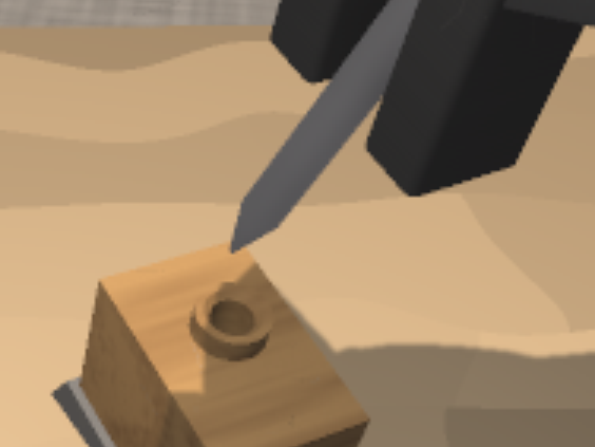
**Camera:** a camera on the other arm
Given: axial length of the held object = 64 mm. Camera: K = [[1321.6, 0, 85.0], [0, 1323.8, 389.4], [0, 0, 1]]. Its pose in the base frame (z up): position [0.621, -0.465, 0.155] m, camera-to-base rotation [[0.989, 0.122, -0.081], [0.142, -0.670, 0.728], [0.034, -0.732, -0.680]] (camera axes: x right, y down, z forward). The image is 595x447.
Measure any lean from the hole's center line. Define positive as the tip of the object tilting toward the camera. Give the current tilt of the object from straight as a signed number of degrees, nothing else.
-3.0
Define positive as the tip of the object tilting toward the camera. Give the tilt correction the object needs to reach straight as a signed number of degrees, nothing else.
3.0
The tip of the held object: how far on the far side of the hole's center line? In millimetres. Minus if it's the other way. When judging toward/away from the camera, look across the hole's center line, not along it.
-2.5
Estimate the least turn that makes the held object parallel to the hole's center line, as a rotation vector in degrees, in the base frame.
[-5, -14, -2]
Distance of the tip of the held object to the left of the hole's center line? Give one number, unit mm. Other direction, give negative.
2.8
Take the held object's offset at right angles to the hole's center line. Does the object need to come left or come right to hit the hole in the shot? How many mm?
Right, 2.8 mm
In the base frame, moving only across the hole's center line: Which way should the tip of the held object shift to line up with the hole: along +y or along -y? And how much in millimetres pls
2.2 mm +y
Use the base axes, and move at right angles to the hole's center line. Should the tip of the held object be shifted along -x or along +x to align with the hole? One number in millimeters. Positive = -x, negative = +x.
-3.1
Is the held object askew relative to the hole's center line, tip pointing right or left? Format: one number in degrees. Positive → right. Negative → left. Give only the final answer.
-14.6
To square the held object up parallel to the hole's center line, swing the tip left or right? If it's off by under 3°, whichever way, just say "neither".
Right
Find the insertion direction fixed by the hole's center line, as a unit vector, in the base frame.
[-0.11, 0.15, -0.98]
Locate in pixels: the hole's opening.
x=233, y=312
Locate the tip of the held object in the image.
x=232, y=250
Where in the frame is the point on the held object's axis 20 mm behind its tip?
x=302, y=159
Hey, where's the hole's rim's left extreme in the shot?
x=211, y=306
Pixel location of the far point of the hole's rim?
x=238, y=296
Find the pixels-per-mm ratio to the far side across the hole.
5.1
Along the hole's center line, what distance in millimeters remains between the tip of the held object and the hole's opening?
14.4 mm
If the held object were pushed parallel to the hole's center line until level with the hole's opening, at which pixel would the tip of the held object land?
x=211, y=319
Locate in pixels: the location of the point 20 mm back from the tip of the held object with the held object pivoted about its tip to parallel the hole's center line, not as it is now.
x=265, y=138
